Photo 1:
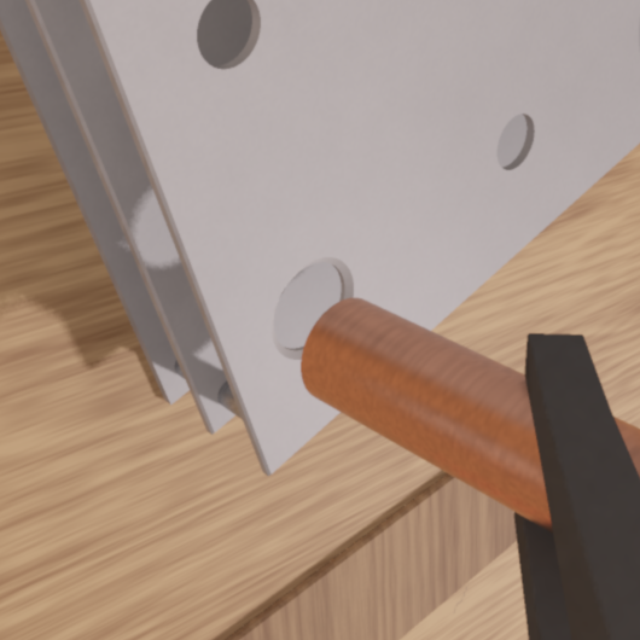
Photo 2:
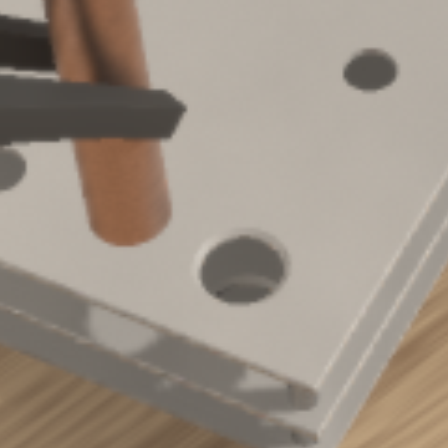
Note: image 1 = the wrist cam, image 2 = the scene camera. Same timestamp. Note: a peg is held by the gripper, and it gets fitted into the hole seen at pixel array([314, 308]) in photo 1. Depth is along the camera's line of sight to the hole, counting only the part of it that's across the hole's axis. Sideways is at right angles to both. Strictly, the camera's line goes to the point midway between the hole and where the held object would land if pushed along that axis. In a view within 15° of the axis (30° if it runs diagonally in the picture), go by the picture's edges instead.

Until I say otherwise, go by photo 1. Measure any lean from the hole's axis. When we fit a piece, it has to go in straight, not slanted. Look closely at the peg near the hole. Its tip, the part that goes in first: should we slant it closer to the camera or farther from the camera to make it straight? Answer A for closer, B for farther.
A
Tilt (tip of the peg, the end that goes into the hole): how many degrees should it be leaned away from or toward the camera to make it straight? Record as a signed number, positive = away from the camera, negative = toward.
-2°
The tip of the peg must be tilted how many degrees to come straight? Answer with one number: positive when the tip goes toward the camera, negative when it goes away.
+2°
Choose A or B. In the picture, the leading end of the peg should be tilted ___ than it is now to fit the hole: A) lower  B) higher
B
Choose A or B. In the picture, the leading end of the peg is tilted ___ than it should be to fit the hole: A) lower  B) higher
A
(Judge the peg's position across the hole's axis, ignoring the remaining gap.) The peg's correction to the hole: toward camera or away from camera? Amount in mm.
Away from camera, 17 mm.
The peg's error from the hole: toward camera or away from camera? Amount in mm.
Toward camera, 17 mm.
